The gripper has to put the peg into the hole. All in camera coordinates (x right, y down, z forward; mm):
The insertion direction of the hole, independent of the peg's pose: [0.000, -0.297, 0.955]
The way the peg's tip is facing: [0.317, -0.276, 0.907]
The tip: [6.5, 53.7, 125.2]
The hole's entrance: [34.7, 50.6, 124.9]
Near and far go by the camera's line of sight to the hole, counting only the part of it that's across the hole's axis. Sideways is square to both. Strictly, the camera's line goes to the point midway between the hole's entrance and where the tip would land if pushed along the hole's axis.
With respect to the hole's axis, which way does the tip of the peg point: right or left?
right
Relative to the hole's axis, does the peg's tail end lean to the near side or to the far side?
near side
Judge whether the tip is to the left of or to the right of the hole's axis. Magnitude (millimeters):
28 mm left
